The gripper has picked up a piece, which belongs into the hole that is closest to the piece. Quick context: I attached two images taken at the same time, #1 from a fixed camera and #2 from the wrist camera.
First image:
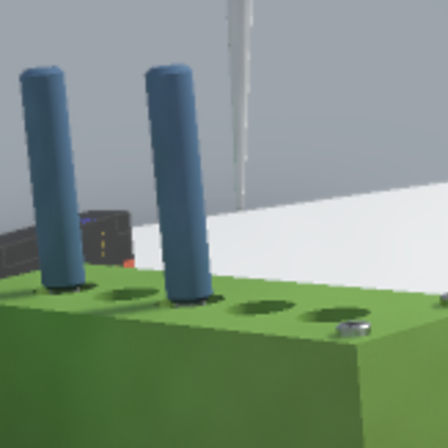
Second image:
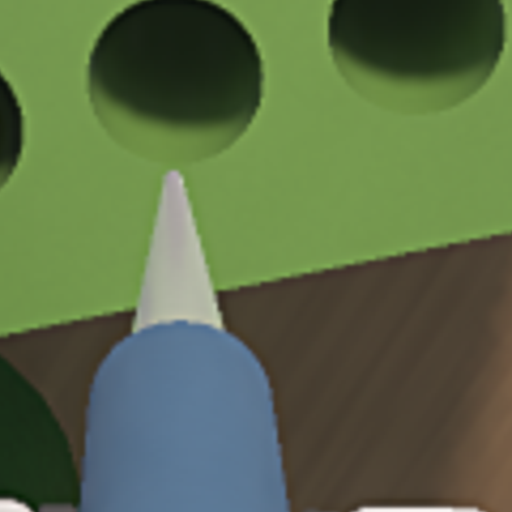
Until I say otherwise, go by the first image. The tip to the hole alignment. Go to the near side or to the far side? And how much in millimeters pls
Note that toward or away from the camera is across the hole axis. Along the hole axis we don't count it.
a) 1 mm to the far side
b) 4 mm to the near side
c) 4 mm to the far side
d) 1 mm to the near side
a

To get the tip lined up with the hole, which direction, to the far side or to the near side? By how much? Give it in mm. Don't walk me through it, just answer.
far side, 1 mm

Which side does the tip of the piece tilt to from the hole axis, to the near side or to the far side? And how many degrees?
near side, 2°

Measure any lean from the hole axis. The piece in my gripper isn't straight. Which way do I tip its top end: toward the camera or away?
Toward the camera.

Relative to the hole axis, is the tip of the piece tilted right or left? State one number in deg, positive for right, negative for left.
-5

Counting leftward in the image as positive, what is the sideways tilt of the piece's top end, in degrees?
-5°

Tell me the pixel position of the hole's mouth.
[259, 307]

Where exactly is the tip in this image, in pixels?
[239, 209]

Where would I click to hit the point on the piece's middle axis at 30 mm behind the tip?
[239, 26]

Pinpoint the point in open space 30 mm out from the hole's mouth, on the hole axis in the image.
[243, 130]

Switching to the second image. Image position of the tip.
[173, 179]

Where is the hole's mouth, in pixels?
[175, 79]

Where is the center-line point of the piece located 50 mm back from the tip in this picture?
[180, 410]

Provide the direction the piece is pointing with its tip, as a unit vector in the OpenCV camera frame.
[0.00, -0.14, 0.99]

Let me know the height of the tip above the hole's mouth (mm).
17 mm

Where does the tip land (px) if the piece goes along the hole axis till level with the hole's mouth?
[176, 108]

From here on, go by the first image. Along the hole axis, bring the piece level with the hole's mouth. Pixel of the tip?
[248, 309]
